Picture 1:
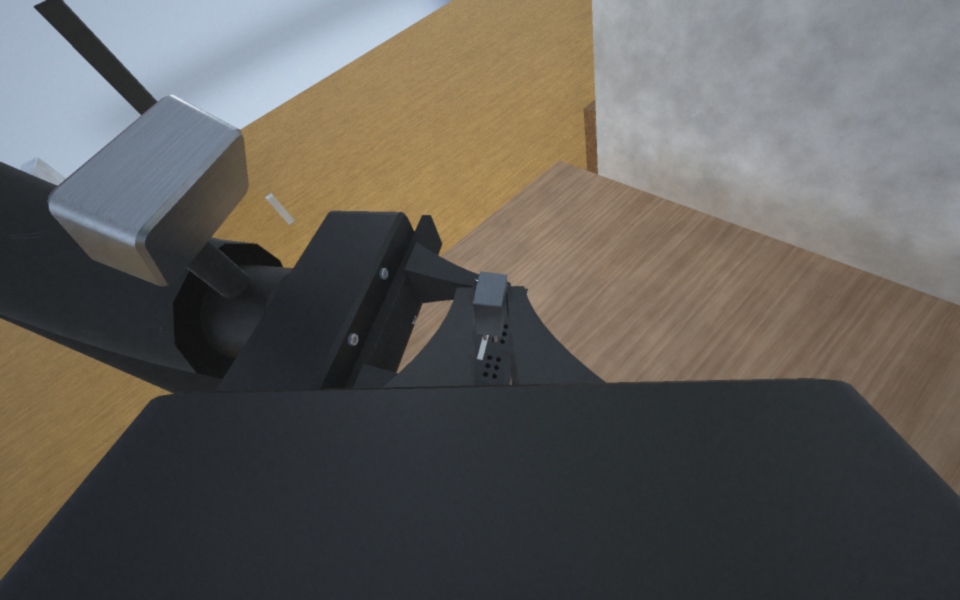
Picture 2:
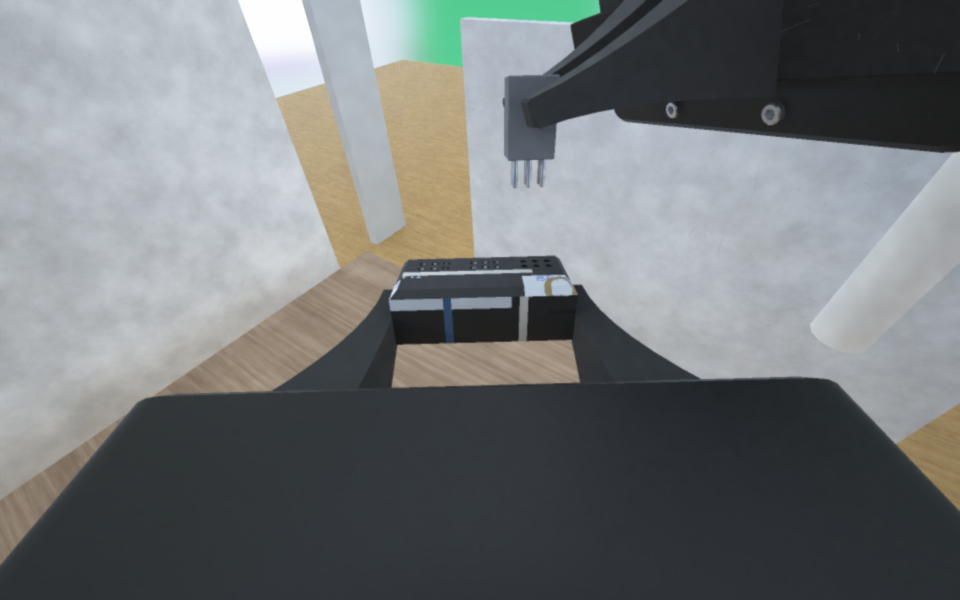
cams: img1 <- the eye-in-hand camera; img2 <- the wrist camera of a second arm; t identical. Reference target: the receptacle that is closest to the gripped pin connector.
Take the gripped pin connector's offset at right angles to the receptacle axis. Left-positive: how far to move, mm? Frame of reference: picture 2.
-3.4 mm
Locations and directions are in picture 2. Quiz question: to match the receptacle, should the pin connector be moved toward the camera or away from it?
Away from it
